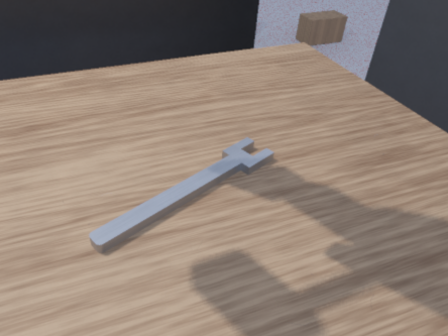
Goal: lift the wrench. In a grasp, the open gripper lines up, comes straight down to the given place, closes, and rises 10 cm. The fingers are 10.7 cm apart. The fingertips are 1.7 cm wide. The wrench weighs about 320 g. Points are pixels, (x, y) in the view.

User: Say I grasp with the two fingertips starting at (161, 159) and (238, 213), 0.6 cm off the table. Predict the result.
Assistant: It's held firmly, and lifts cleanly.
